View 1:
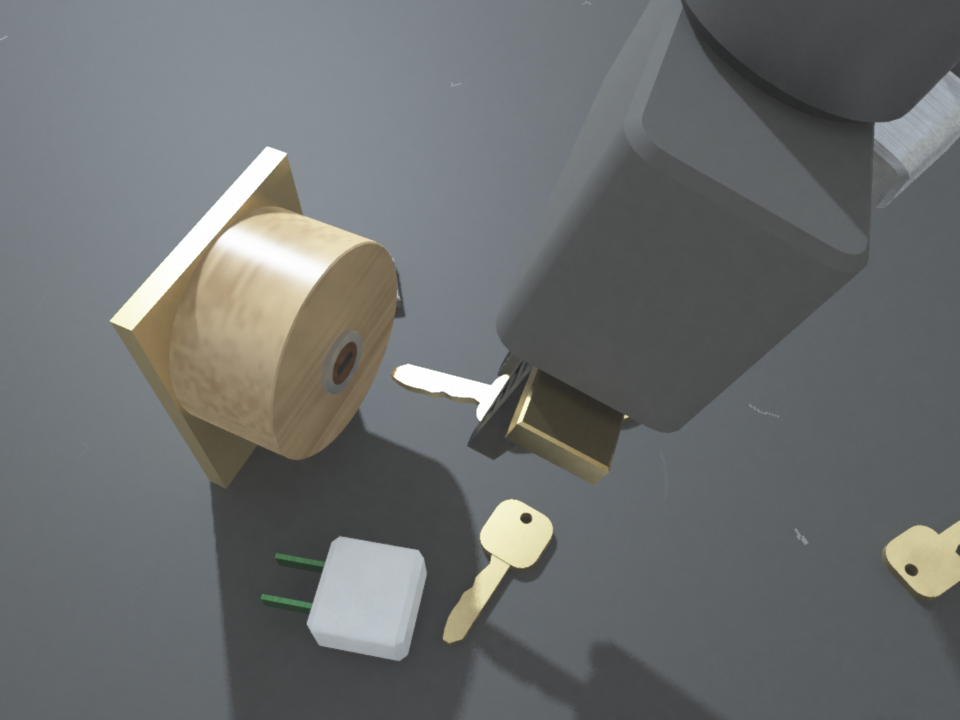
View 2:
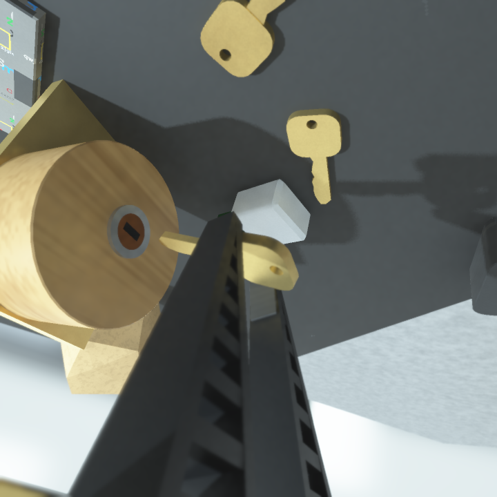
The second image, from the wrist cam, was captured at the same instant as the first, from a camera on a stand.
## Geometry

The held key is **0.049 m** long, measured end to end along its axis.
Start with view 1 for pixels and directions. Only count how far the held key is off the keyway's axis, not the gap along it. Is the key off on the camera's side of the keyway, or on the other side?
the camera's side
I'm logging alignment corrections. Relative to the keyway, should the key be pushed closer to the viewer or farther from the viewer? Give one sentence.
It should be pushed farther from the viewer.
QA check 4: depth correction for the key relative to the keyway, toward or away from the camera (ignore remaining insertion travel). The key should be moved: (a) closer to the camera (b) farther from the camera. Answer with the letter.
b
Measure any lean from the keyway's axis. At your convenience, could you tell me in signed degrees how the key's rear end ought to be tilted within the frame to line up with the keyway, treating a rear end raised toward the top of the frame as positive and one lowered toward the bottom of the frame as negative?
-6°
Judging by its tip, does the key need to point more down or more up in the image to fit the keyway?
up
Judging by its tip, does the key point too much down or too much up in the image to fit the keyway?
down
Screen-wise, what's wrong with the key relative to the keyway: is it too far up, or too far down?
It's too far up on the screen.
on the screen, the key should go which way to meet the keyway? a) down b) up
a
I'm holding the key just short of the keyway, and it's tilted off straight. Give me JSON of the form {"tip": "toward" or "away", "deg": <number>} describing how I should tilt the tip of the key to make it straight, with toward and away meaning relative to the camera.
{"tip": "toward", "deg": 10}
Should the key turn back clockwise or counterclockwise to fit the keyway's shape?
counterclockwise
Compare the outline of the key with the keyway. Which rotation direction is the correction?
Counterclockwise
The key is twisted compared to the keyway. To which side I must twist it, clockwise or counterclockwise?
Counterclockwise
